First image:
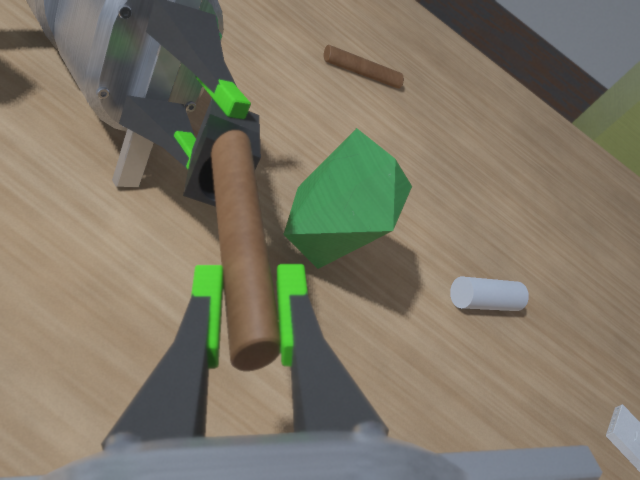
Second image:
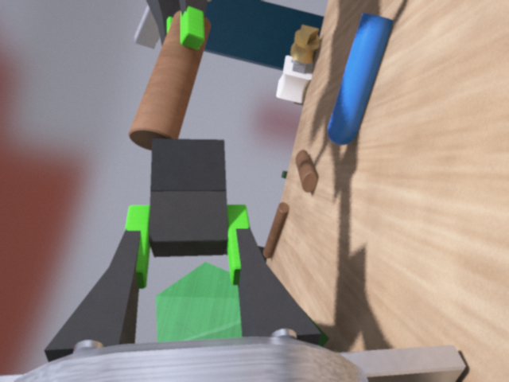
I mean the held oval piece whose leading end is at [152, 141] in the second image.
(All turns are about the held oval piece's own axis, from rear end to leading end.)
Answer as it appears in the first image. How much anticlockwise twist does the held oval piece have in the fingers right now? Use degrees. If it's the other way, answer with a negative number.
-19
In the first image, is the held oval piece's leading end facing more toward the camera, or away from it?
Away
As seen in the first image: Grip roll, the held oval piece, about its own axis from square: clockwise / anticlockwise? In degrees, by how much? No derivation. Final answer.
Clockwise, 19 degrees
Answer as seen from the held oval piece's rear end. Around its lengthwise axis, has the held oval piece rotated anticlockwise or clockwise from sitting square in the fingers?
Clockwise
